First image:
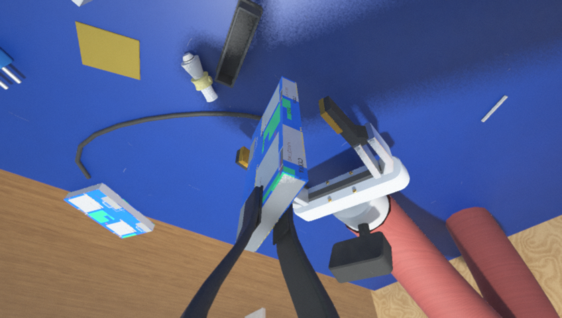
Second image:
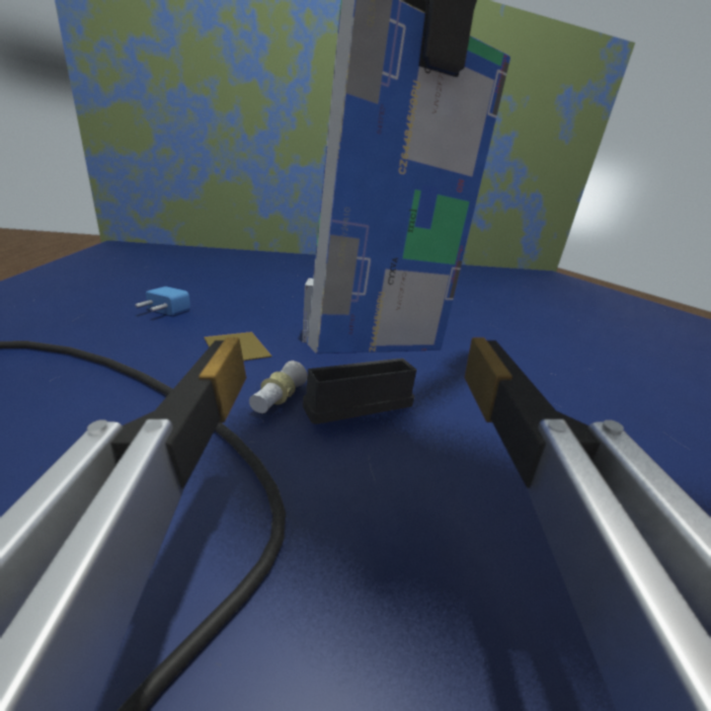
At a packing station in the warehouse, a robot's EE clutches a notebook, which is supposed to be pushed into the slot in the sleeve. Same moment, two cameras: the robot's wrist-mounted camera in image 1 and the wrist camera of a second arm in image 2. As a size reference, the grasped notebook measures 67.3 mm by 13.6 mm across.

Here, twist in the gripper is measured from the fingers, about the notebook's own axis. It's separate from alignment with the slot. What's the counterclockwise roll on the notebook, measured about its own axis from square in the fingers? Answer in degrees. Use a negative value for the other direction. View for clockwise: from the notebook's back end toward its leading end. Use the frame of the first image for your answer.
0
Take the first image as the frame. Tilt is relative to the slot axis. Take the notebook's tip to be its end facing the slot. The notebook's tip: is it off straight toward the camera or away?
Away, by 5°.
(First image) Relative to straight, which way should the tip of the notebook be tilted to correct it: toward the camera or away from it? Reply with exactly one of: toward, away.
toward
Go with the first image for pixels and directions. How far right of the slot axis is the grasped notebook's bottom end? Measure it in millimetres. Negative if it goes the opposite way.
39.6
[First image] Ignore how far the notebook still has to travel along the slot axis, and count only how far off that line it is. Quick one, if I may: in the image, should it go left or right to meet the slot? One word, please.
left
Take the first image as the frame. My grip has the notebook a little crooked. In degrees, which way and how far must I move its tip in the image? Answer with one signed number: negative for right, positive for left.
2°
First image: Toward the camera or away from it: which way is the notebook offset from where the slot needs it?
Away
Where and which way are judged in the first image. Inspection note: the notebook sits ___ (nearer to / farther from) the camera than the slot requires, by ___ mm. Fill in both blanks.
Farther from, 33.8 mm
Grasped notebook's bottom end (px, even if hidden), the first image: (272, 111)
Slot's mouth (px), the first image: (235, 51)
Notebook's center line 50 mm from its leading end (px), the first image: (271, 141)
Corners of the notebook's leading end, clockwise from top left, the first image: (282, 76), (295, 82), (264, 140), (252, 136)
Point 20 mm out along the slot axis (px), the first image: (233, 60)
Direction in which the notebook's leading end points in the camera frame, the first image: [0.00, -0.61, 0.79]
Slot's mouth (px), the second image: (364, 369)
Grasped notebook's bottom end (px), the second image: (377, 347)
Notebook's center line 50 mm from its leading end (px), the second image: (396, 239)
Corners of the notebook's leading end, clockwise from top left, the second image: (307, 343), (425, 342), (440, 350), (317, 353)
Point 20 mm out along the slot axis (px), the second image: (367, 341)
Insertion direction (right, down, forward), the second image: [-0.11, 0.90, 0.42]
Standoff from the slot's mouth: 39.1 mm
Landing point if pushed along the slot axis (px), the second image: (368, 414)
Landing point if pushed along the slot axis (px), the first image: (272, 90)
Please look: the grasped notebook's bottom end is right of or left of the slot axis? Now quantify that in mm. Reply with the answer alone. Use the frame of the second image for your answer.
Right, 5.8 mm
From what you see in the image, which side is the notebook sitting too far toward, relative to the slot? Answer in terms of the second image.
The right
